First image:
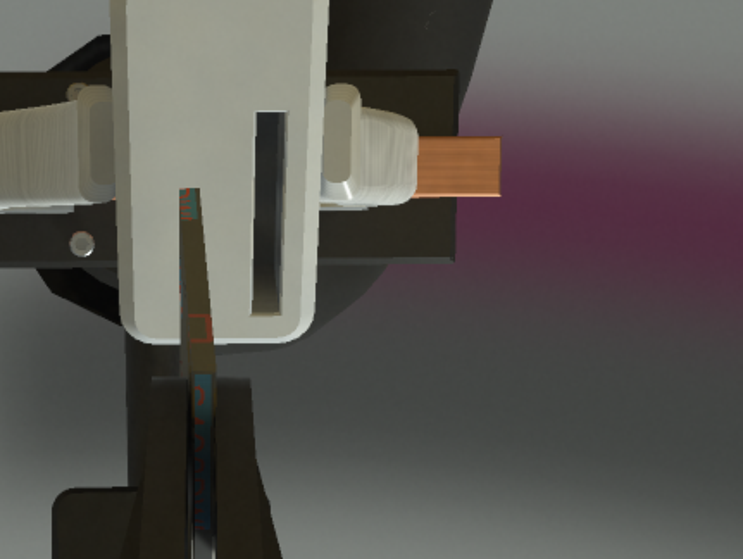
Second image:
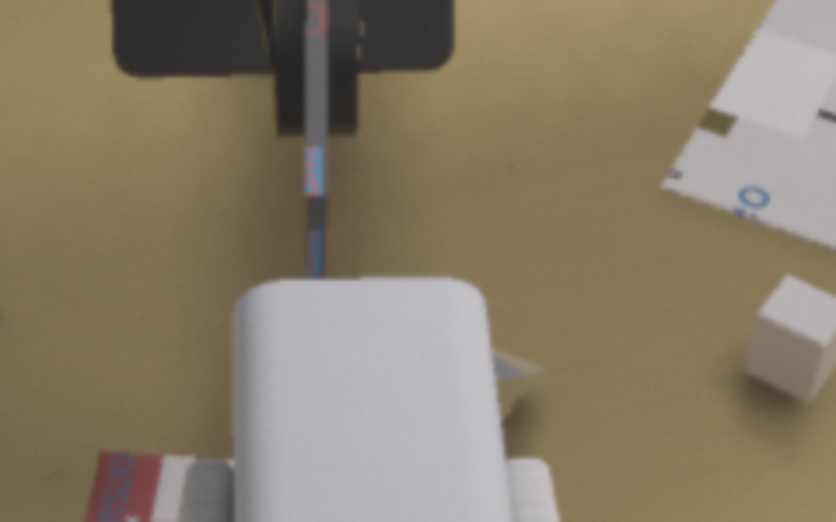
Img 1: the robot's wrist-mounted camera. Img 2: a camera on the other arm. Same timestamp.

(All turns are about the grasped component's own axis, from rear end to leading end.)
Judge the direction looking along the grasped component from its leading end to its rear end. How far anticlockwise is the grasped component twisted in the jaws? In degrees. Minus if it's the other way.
0
